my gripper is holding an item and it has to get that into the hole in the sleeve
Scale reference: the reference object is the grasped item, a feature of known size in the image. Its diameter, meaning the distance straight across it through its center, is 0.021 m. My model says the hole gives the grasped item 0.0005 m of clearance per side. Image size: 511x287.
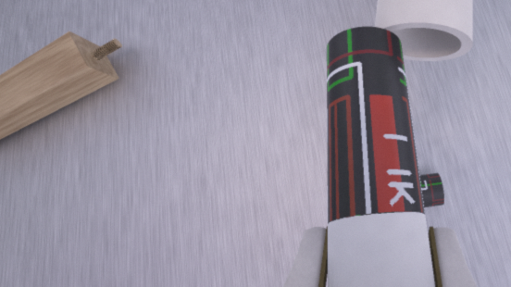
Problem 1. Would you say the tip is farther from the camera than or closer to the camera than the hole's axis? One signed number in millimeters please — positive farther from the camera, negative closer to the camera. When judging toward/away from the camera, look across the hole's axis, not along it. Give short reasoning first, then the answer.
Tip at [364, 47], hole at [422, 44]
Gap along the axis ≈ 2.7 mm
Pushed straight in, it lands at [365, 39]
Its miss has a component of 0.4 px closer to the camera
Scale that way ≈ 1.36 px/mm
Offset = 0.4 / 1.36 = 0.3 mm
=> -0.3
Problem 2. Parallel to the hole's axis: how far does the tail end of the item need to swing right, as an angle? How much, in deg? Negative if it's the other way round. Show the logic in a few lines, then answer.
Tip at [364, 47]
50 mm back along its center line: [378, 249]
If it were straight, that would be at [340, 246]
The difference has a component of 39.9 px right
At about 4.54 px/mm, that's 39.9 / 4.54 = 8.8 mm
Its tail end leans asin(8.8 / 50) = 10° that way, so its tip points left
=> -10
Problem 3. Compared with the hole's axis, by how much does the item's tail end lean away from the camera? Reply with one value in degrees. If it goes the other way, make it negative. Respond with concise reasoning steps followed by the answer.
If it were straight, the item would be seen about 69° from end-on
It's seen about 57° from end-on
Its tail end leans 69 - 57 = 12° closer to the camera, so its tip points farther from the camera
=> -12
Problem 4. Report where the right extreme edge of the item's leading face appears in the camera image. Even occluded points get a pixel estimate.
[401, 45]
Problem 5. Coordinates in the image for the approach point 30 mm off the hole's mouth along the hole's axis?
[415, 153]
